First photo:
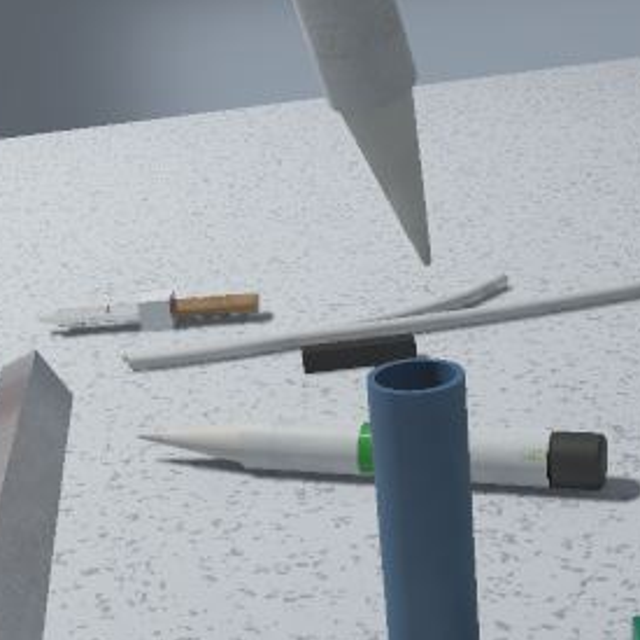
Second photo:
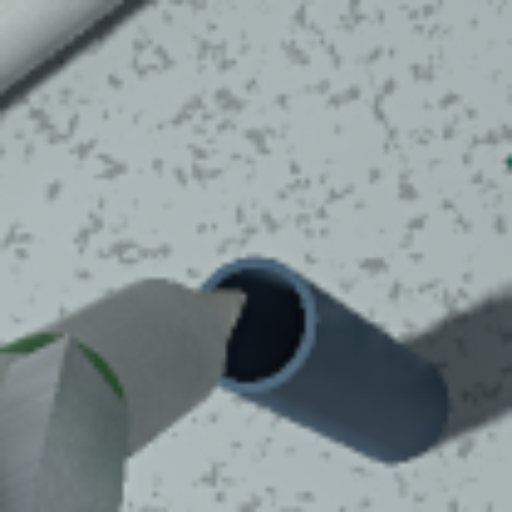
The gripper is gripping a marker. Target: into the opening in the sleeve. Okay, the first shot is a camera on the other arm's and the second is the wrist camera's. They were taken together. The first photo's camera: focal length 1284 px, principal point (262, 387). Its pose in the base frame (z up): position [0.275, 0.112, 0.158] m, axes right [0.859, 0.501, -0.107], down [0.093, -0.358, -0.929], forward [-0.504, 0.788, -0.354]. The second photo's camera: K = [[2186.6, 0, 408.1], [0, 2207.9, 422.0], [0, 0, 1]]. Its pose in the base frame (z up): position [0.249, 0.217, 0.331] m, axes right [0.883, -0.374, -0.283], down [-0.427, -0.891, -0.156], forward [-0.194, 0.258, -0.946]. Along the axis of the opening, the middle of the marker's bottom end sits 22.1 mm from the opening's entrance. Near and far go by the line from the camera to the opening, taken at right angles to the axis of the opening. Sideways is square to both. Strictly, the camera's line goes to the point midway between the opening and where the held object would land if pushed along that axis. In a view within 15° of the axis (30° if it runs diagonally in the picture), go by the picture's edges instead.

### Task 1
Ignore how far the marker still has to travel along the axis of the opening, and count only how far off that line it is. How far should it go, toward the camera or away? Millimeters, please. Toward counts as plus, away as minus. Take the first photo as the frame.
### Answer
-6.2 mm
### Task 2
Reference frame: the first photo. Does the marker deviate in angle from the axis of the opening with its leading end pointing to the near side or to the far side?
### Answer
far side
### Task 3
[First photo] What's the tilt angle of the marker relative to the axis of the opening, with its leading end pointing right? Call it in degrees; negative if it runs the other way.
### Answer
12
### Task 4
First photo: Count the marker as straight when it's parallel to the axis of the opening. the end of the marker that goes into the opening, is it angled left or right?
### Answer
right
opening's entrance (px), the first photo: (415, 375)
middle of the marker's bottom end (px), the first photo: (427, 263)
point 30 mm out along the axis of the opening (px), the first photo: (404, 210)
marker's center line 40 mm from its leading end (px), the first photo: (360, 50)
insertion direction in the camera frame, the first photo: [0.11, 0.93, 0.35]
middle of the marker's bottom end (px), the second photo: (239, 297)
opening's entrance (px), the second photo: (250, 324)
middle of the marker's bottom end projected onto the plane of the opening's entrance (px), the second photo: (301, 334)
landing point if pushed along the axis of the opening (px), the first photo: (435, 386)
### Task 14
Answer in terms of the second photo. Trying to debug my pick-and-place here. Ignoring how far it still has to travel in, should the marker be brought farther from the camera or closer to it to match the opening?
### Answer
Farther
